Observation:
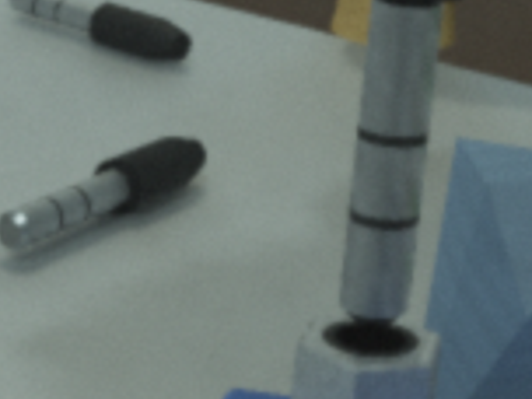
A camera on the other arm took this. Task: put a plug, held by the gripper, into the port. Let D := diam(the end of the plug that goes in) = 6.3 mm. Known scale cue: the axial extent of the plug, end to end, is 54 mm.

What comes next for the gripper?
It's lined up and straight, so guide it straight in.
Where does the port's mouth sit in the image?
(370, 338)
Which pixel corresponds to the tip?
(372, 315)
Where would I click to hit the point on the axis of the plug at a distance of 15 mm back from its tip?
(390, 153)
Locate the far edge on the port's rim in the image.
(372, 324)
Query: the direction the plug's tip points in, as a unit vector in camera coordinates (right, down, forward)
[-0.12, 0.99, 0.11]
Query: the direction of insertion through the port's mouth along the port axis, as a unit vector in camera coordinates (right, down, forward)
[-0.12, 0.99, 0.11]
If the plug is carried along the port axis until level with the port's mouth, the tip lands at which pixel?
(370, 338)
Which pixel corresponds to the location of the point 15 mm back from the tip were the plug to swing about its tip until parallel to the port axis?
(391, 153)
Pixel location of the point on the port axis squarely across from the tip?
(373, 314)
